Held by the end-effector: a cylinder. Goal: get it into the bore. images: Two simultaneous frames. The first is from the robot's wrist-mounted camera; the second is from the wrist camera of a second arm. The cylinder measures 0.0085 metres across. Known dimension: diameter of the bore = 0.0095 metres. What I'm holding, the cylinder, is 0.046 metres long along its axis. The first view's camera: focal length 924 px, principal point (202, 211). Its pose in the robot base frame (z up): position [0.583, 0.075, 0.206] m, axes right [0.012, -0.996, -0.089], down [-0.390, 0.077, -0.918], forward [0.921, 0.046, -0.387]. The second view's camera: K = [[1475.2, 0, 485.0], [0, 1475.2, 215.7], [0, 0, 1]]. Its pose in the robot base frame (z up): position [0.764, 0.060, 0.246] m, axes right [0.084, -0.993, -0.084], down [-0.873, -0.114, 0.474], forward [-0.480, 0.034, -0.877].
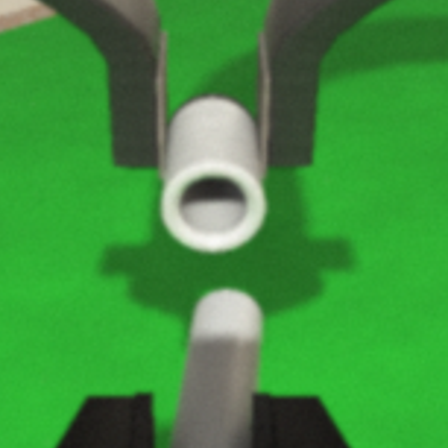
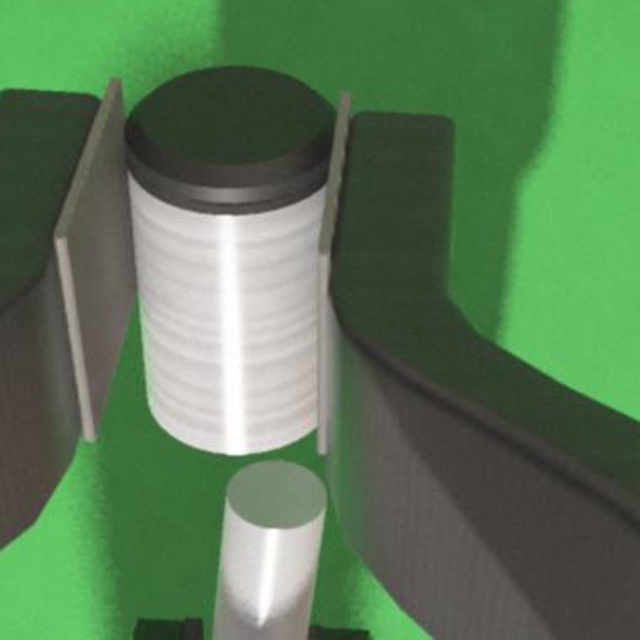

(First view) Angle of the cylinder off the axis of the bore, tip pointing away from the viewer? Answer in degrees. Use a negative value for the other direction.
5
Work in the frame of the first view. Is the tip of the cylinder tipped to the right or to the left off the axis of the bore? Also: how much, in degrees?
Right, 5°
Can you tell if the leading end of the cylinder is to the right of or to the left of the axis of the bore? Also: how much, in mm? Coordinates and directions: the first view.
Right, 1 mm
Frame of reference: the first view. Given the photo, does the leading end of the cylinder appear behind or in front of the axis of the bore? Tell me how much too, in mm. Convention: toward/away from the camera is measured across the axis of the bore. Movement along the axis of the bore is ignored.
Behind, 6 mm
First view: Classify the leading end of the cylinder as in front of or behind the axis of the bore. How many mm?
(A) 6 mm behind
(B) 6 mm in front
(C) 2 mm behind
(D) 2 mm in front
A
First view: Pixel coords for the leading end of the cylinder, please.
(228, 320)
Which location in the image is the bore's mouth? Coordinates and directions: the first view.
(213, 210)
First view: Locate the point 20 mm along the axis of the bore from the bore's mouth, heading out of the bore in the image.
(215, 297)
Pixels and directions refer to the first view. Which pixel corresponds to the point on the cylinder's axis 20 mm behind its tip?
(215, 424)
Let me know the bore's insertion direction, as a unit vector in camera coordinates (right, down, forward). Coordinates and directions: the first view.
[0.00, -0.51, 0.86]
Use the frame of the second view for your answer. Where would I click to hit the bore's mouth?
(243, 389)
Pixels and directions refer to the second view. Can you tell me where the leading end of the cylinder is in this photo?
(277, 494)
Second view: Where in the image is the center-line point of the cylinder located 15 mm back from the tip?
(262, 618)
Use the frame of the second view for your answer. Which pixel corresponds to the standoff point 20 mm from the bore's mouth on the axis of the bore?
(249, 566)
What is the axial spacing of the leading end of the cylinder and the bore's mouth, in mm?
17 mm
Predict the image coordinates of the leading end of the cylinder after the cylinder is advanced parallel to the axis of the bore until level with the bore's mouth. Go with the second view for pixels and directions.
(274, 342)
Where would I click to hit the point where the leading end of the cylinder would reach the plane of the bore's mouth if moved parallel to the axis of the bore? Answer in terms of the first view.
(225, 244)
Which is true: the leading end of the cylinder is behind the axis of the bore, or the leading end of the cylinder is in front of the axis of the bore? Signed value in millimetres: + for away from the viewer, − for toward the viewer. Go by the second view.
5
